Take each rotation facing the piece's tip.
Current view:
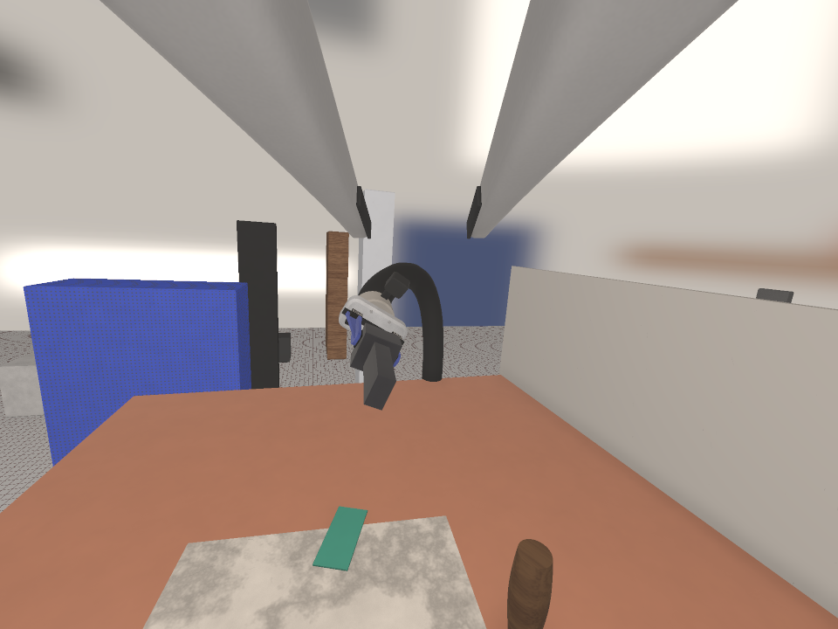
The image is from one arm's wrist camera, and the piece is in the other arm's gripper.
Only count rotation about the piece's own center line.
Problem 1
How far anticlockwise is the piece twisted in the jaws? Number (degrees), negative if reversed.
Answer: 8

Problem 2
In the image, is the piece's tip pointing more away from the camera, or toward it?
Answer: Toward
